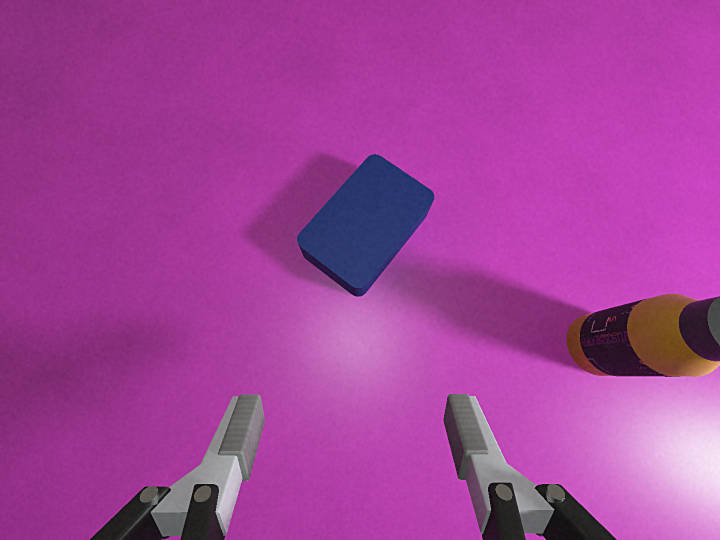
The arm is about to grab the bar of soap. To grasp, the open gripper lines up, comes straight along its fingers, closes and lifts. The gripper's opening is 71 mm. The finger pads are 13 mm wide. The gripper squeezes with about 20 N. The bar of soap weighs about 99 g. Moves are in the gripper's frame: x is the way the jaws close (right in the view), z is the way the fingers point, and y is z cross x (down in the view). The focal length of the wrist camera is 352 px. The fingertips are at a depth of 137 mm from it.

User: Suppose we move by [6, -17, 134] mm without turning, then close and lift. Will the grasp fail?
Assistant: Yes

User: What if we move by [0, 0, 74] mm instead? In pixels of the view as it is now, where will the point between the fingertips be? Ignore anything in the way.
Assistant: [354, 301]

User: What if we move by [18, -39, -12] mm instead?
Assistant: [413, 352]

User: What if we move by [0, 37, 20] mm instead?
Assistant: [354, 427]

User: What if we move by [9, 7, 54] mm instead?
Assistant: [371, 333]

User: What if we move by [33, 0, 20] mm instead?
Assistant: [429, 370]

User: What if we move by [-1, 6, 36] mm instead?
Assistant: [353, 355]

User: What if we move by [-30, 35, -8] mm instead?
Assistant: [282, 480]
